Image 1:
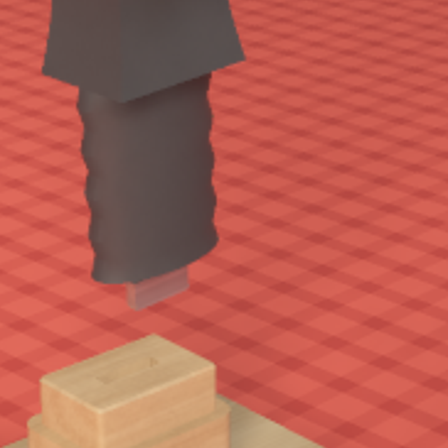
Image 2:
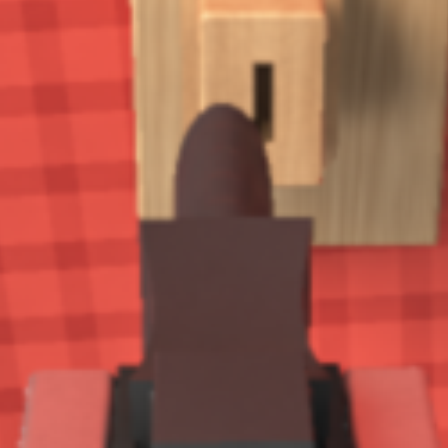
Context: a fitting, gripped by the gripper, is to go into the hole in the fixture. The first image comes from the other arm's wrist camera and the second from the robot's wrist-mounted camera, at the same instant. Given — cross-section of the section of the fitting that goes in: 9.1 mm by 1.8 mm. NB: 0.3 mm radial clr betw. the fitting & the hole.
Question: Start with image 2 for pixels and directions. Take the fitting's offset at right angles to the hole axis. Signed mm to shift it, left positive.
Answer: -4.6 mm

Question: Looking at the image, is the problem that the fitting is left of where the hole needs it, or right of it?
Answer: It's left of it.

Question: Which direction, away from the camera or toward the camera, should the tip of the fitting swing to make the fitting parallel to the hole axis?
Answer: toward

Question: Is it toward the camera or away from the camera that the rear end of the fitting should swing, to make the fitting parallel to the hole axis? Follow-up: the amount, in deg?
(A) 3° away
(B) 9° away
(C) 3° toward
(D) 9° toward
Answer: A

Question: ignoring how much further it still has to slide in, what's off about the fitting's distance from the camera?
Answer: it's too far

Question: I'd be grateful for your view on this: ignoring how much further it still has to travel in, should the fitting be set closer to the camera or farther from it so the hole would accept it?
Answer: closer

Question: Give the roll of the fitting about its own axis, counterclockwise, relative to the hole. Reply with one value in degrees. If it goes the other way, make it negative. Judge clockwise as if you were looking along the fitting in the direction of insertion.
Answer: 0
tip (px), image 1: [158, 298]
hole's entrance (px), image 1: [128, 370]
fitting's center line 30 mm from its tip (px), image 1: [144, 79]
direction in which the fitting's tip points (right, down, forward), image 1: [0.06, 0.85, 0.52]
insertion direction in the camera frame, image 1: [0.01, 0.87, 0.49]
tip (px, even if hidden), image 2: [222, 168]
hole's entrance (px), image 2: [263, 103]
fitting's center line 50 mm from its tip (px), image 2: [229, 420]
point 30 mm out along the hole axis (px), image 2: [271, 241]
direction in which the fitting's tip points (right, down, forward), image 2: [-0.03, -0.55, 0.84]
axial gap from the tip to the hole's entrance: 11.8 mm
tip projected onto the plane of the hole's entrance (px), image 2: [221, 117]
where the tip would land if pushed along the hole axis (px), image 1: [159, 377]

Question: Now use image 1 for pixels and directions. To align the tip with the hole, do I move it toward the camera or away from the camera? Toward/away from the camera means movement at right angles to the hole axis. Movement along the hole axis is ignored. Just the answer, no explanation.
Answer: away

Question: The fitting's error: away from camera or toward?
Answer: Toward the camera.
